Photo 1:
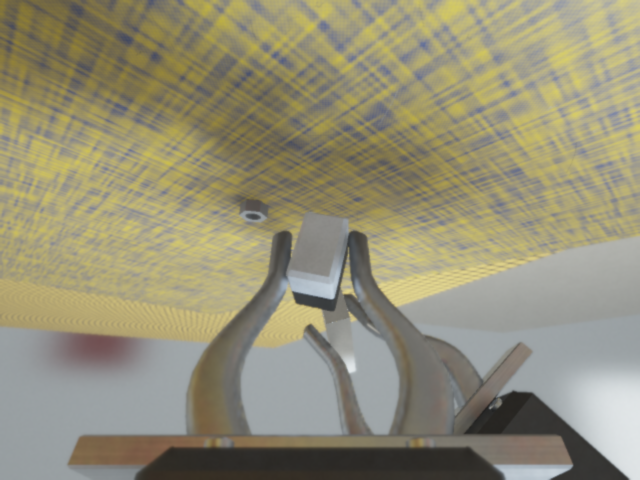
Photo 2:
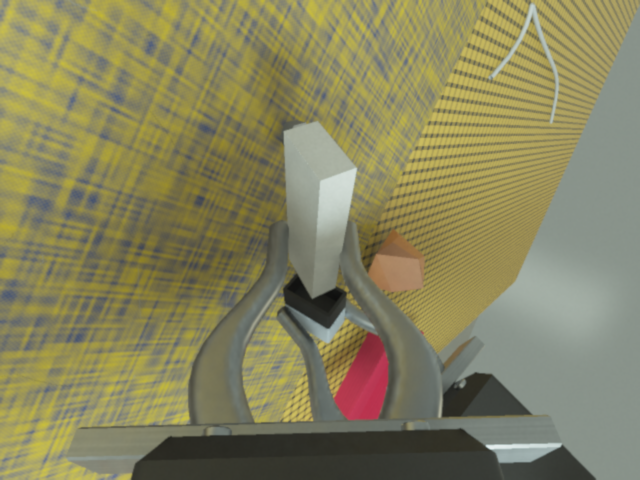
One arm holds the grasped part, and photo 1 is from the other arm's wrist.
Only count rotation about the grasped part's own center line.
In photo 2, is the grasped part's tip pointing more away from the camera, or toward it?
Away
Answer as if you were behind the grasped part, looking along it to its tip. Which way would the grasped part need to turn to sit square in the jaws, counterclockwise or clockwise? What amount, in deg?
Clockwise, 27 deg
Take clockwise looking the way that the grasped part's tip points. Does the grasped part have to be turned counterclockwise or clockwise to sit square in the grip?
Clockwise
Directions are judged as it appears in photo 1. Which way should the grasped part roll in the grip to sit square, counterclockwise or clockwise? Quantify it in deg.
Counterclockwise, 27 deg
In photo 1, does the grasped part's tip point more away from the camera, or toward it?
Toward
